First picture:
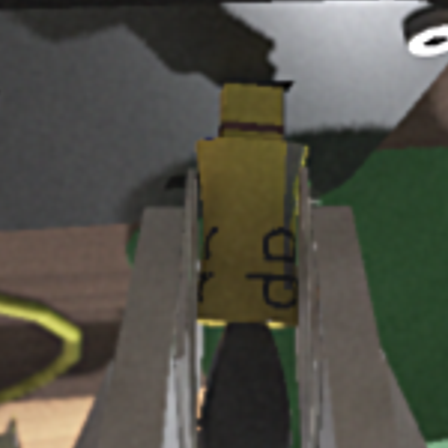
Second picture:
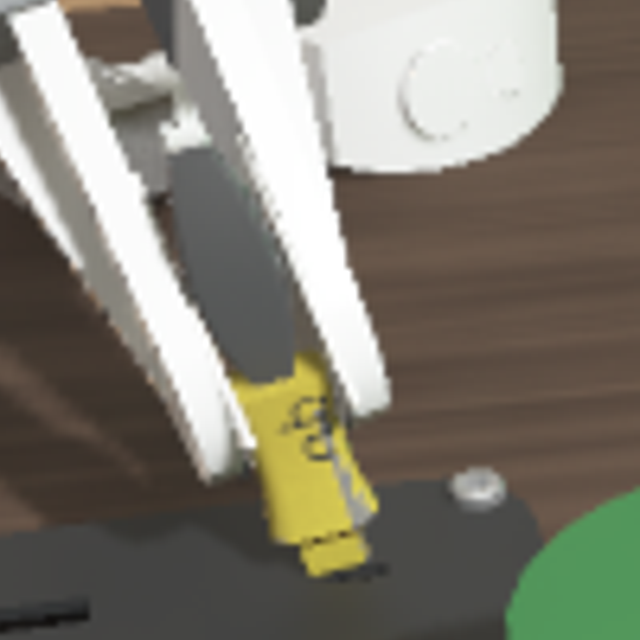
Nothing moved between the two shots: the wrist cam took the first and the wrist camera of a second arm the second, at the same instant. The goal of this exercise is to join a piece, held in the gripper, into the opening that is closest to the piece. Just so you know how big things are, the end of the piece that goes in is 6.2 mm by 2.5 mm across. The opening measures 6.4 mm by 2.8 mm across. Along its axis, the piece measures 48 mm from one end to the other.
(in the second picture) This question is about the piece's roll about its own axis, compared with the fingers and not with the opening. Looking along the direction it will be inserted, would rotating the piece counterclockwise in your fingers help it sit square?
Yes

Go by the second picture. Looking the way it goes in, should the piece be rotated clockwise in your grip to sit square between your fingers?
No

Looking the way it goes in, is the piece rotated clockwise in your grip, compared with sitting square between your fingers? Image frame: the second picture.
Yes

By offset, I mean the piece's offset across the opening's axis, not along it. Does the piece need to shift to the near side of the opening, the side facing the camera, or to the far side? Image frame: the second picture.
near

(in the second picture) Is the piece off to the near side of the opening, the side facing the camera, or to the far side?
far

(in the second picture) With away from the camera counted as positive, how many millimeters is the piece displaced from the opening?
1.4 mm

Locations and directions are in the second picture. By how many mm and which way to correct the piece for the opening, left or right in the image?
1.5 mm right

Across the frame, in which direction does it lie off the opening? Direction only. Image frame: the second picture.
left

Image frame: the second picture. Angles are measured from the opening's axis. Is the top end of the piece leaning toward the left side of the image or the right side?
Left side

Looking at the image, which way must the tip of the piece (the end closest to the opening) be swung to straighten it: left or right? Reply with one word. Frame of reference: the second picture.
left

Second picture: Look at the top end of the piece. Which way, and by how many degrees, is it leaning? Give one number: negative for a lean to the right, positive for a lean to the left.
+9°

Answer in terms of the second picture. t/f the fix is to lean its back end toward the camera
false

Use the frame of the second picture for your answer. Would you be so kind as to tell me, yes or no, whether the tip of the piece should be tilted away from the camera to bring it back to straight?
No
